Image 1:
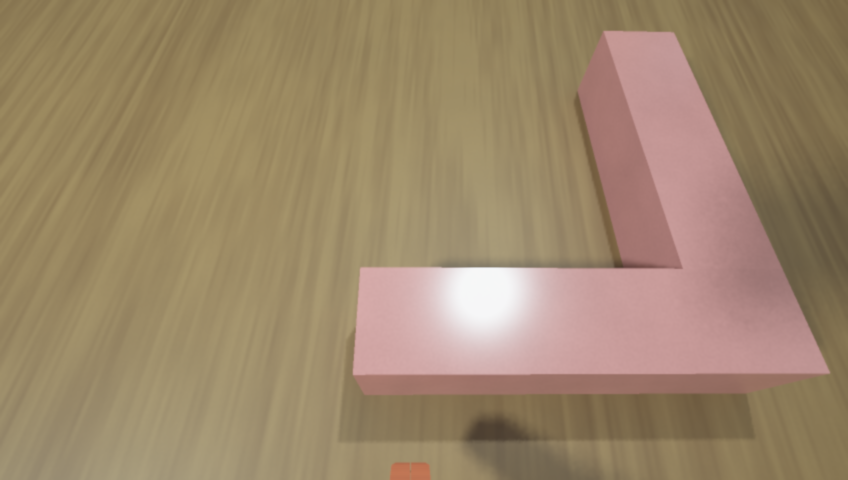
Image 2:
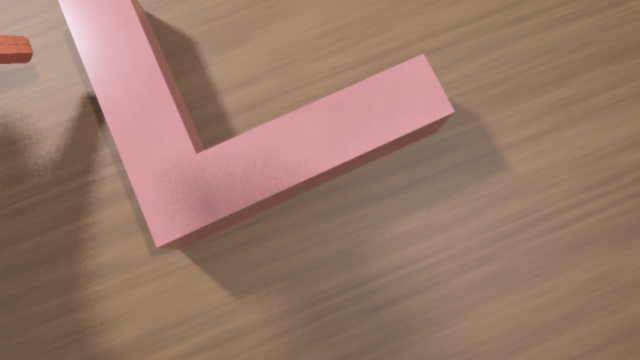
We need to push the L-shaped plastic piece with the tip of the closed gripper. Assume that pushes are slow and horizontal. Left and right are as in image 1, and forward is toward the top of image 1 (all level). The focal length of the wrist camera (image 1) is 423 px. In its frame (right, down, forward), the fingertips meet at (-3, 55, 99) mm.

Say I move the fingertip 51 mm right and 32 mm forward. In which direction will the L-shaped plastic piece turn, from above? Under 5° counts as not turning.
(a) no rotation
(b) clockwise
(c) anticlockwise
a

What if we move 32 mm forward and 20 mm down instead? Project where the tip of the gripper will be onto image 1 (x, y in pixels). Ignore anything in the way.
(411, 356)

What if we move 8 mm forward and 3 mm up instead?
(410, 436)
